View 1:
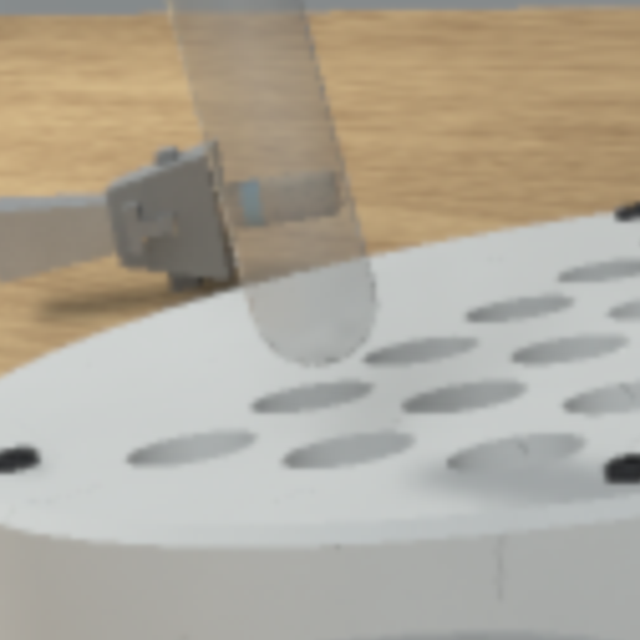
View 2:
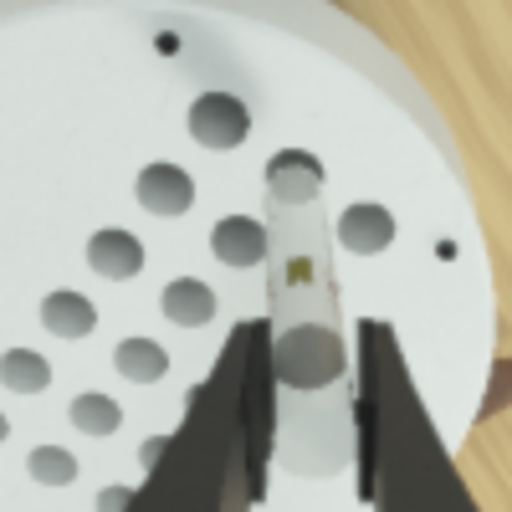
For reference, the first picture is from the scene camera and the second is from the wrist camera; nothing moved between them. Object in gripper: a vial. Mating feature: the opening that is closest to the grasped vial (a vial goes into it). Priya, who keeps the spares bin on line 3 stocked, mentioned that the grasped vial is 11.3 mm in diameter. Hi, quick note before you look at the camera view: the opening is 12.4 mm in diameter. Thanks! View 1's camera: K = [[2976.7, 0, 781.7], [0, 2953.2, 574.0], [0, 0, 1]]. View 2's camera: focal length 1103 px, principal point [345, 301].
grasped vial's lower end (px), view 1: [329, 362]
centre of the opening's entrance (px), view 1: [349, 450]
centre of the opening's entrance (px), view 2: [294, 176]
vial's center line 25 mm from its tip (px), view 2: [298, 242]
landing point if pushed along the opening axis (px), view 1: [346, 455]
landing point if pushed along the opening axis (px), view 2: [295, 167]
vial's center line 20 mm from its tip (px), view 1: [272, 145]
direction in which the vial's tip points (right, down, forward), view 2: [-0.08, -0.49, 0.87]
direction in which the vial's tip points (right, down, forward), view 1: [0.21, 0.93, 0.29]
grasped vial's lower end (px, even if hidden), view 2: [293, 184]
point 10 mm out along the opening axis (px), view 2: [291, 196]
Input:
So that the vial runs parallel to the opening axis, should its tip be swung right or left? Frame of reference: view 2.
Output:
right
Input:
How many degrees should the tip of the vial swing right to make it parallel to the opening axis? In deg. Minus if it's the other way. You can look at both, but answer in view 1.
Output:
-4
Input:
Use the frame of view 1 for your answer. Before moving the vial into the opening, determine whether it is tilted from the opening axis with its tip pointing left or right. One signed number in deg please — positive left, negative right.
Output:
-4
